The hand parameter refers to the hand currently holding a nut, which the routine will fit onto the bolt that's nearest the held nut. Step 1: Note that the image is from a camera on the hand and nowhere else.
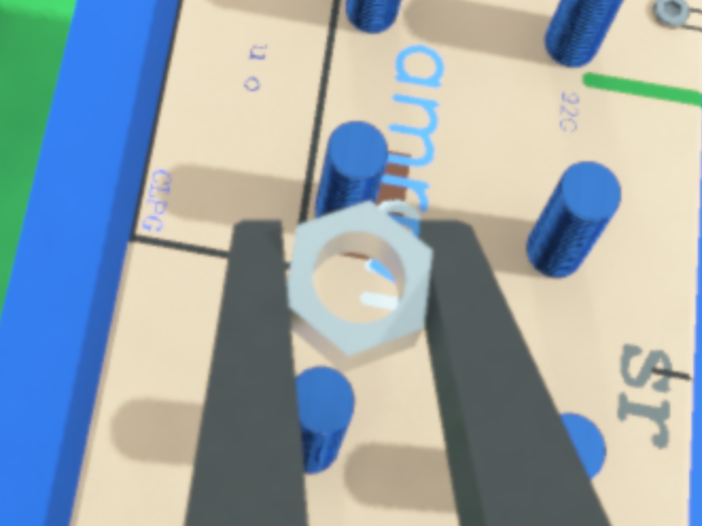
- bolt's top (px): (322, 398)
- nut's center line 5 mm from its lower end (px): (357, 281)
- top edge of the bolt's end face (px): (321, 365)
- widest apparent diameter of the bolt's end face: 68 px
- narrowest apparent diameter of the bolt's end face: 64 px

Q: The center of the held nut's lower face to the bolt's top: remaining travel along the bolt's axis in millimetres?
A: Unclear when looking along the axis: roughly 32 to 54 mm. A look from the side would settle it.
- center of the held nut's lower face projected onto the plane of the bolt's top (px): (322, 399)
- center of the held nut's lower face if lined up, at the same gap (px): (353, 296)
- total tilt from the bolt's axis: 0 degrees
